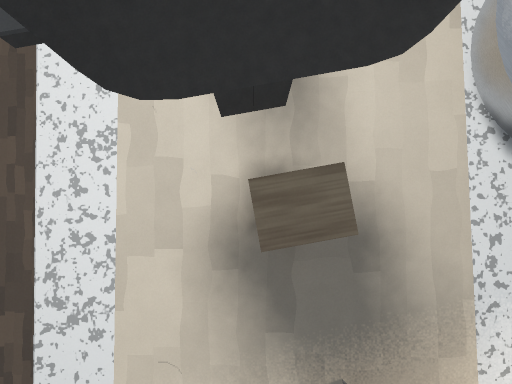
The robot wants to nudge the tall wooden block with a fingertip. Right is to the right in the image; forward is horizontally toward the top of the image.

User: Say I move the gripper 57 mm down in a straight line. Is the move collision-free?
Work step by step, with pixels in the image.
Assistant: Path of the gripper's tip: (251, 98) to (252, 129)
Height above the table: 73 mm to 16 mm
Nothing is in the way.
Answer: Yes
